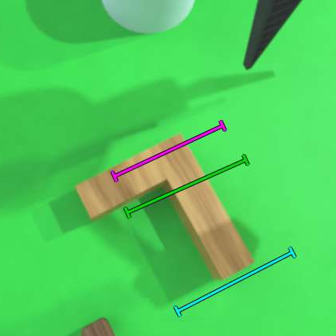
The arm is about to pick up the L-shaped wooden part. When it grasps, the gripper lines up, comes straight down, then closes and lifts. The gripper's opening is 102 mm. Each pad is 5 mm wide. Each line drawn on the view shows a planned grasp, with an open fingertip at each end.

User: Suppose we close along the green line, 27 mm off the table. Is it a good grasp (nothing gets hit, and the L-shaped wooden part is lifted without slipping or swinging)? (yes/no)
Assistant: yes
